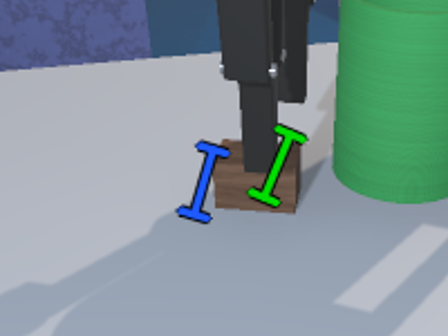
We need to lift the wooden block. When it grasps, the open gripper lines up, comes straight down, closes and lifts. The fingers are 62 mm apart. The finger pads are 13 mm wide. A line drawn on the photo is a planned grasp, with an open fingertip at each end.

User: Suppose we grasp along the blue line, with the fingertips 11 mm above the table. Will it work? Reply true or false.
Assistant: false
